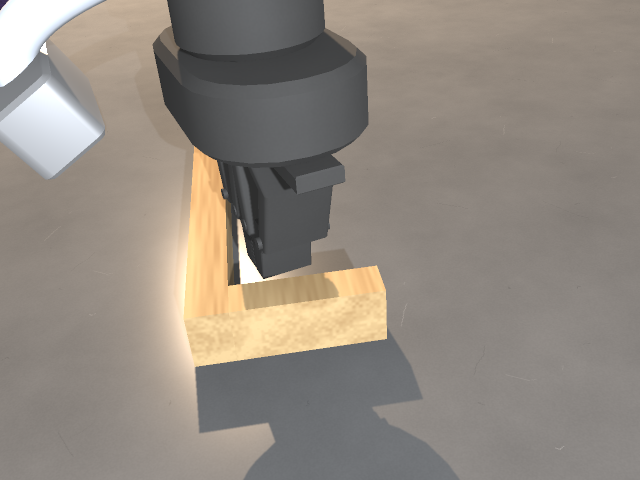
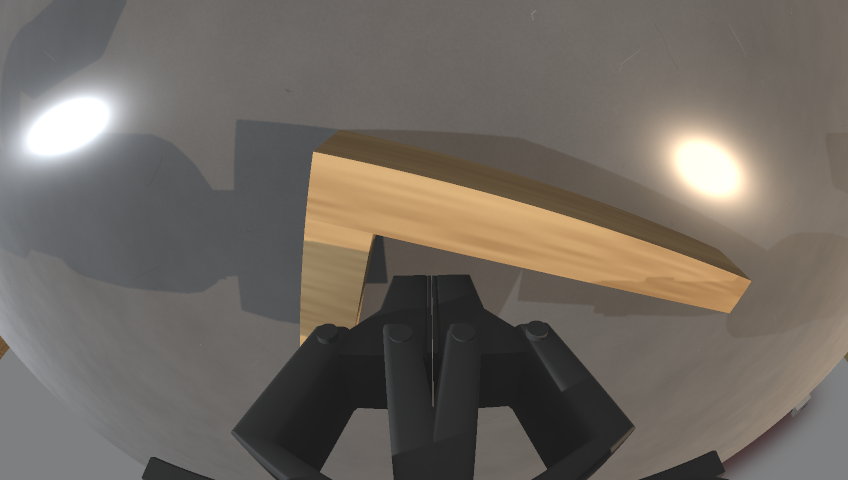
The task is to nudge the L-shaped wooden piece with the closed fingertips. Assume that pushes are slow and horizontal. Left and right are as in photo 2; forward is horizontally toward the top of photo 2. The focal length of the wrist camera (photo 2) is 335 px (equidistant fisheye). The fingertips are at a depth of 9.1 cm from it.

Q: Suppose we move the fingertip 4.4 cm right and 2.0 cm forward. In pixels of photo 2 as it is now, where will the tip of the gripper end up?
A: [599, 243]

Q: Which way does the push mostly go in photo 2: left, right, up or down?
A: right

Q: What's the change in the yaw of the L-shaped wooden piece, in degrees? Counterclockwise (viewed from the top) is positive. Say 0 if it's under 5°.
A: 0

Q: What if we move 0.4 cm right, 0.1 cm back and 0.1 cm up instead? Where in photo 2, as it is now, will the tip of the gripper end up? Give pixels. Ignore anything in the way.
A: [447, 309]

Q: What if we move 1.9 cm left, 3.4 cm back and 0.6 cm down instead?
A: [377, 364]

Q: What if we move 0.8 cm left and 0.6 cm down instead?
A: [403, 291]

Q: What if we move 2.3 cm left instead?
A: [350, 303]

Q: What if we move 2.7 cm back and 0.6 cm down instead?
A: [430, 351]
